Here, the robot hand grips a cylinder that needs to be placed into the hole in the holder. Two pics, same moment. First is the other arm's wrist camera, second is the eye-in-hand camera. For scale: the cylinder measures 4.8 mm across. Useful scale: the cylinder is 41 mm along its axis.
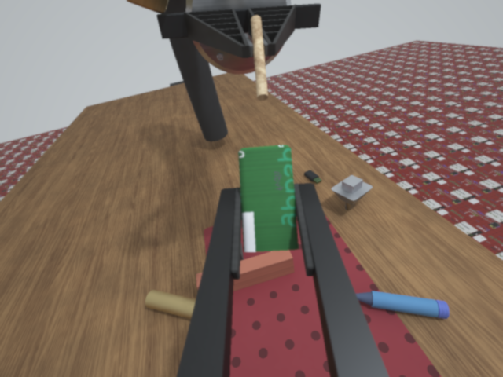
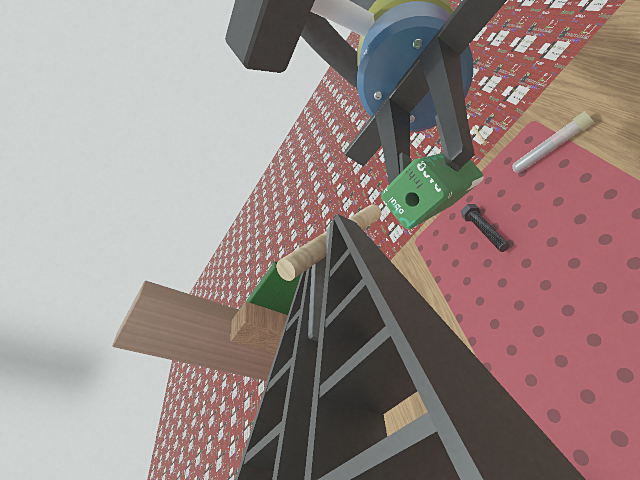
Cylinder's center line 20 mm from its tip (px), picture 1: (259, 57)
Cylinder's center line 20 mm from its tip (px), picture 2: (338, 235)
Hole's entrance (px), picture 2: (412, 199)
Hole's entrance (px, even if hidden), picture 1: (266, 151)
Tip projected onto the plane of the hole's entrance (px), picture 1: (266, 150)
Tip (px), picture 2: (373, 212)
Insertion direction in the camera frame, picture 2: [0.61, -0.26, 0.75]
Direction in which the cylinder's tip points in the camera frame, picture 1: [0.07, 0.97, -0.22]
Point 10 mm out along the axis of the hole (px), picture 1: (264, 129)
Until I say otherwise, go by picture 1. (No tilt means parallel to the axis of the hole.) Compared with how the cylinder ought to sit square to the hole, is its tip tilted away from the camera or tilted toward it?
Toward it
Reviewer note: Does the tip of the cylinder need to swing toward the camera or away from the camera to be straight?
The tip needs to swing 6.2° away from the camera.
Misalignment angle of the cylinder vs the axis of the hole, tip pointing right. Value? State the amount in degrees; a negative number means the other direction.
1.0
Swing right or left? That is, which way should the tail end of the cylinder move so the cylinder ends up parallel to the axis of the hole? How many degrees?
1.0° right
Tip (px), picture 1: (262, 97)
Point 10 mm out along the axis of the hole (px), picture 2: (398, 205)
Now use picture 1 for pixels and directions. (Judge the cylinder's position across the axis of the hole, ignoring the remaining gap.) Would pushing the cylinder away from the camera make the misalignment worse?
No
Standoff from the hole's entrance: 24 mm
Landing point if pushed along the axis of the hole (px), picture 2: (409, 197)
